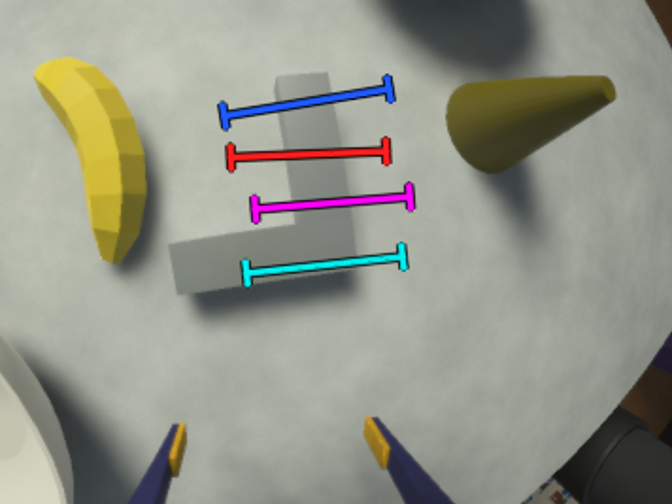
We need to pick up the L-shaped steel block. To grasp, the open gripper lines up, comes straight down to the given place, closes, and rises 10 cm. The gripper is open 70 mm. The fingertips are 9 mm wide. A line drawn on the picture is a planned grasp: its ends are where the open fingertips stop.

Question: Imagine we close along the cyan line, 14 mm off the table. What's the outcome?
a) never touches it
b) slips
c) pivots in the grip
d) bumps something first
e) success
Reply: d
